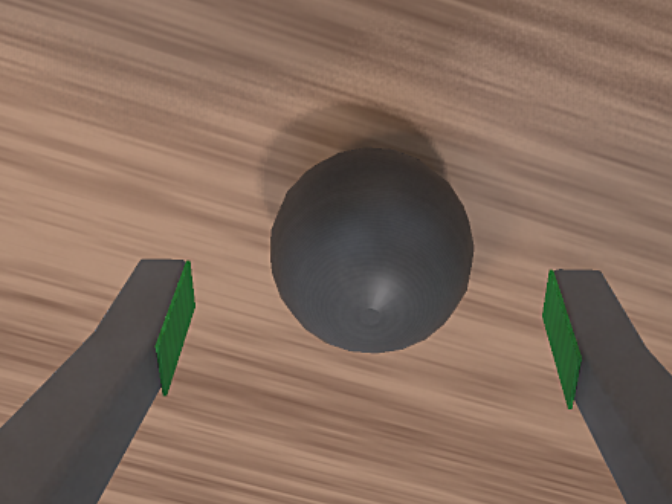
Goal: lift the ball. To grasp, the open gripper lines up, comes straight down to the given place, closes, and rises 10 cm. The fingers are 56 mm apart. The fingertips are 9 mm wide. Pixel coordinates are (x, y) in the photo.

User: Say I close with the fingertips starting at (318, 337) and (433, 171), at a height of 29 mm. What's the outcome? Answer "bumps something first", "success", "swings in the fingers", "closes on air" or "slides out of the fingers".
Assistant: success
